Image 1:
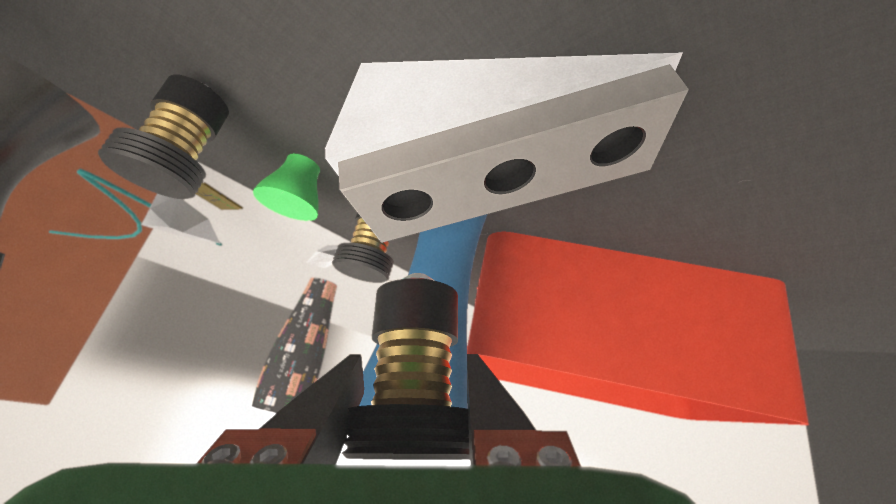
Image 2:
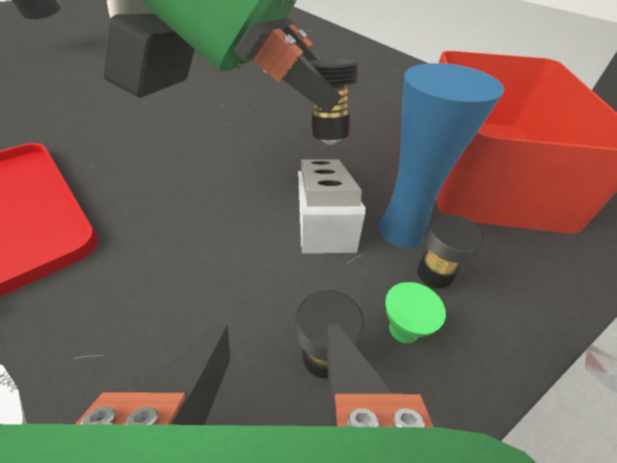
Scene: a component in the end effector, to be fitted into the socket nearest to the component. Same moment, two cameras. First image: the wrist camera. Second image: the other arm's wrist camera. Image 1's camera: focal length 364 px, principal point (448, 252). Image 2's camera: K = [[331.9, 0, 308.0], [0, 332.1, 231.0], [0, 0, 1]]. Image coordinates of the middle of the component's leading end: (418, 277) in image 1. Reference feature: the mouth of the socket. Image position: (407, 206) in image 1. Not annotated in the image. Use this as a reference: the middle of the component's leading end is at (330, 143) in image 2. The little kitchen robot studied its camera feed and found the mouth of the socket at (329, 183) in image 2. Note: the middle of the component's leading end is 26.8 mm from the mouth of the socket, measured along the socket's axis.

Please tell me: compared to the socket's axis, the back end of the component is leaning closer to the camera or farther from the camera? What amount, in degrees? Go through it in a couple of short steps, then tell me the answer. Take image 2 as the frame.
If it were straight, the component would be seen about 82° from end-on
It's seen about 71° from end-on
Its back end leans 82 - 71 = 11° closer to the camera, so its leading end points farther from the camera
Final answer: closer, 11°

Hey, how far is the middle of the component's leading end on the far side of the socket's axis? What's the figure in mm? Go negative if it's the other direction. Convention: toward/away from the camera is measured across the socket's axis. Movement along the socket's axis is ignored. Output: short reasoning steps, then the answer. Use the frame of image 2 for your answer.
Image 2: leading end at (330, 143), socket at (329, 183)
Image 1: leading end at (418, 277), socket at (407, 206)
Let g be the gap along the axis, d the offset away from image 2's camera, and s the offset to the right in image 2
s ≈ -0.4 mm
In image 2 it looks 25.9 mm out along the axis: 0.97 g + 0.25 d = 25.9
In image 1 it looks -0.4 mm across the axis (right is positive): 1.0 d + 0.07 s = -0.4
Solving: g = 26.8 mm, d = -0.4 mm
Final answer: -0.4
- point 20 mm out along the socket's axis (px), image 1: (416, 257)
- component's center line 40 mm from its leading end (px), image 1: (410, 422)
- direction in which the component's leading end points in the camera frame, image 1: [0.01, -0.88, 0.48]
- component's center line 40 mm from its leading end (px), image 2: (330, 76)
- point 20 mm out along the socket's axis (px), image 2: (330, 153)
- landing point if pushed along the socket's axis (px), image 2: (329, 183)
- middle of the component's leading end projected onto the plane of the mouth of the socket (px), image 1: (406, 205)
